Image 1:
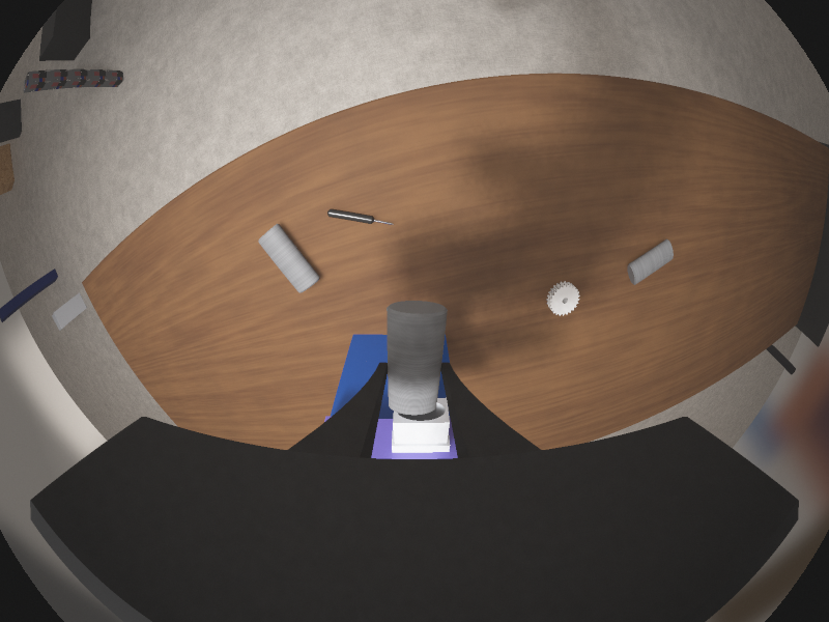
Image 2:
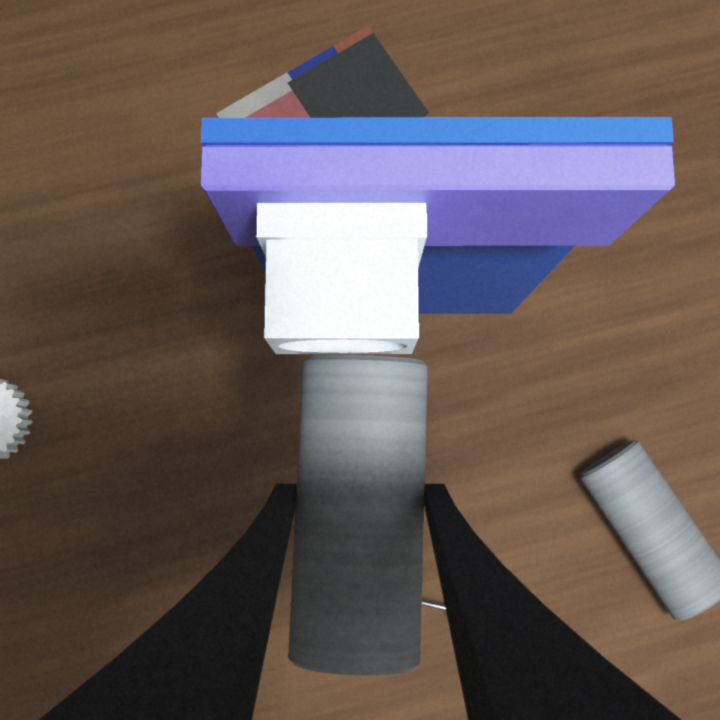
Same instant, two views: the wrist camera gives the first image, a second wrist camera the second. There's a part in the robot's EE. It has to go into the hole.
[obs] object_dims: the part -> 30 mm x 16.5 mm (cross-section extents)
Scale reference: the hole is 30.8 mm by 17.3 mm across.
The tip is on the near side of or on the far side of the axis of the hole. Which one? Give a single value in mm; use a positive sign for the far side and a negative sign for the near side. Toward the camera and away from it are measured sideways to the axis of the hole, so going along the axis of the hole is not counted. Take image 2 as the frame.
+0.5
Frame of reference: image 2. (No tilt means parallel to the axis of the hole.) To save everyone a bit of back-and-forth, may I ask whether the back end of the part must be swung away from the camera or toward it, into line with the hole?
Toward
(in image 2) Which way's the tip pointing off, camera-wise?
Toward the camera.
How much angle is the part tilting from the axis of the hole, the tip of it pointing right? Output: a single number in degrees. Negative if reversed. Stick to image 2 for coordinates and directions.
+2
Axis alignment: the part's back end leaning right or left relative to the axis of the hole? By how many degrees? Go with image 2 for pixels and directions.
2 degrees left
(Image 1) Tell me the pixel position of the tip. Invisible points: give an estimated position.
(412, 406)
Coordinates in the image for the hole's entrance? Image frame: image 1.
(421, 410)
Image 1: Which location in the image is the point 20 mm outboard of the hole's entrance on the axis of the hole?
(421, 388)
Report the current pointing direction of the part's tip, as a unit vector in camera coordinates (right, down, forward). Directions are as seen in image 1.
[-0.04, 0.88, 0.47]
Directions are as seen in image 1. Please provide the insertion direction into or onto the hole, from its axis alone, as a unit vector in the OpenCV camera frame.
[0.00, 0.86, 0.50]
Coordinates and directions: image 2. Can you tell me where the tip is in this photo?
(365, 359)
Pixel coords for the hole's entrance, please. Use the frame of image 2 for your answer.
(342, 346)
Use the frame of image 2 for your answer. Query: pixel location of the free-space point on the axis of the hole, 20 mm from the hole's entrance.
(342, 430)
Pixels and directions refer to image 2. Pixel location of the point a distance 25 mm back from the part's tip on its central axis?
(361, 464)
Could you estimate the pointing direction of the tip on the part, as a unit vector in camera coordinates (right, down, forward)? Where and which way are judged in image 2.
[0.04, -0.99, 0.12]
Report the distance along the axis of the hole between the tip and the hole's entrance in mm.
3.0 mm
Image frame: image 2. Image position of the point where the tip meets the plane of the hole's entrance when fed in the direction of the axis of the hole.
(365, 346)
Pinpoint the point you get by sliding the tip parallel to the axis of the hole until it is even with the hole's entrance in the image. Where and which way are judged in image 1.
(412, 409)
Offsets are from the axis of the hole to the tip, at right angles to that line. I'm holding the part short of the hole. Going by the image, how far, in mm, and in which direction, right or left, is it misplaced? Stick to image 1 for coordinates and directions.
5.3 mm, left
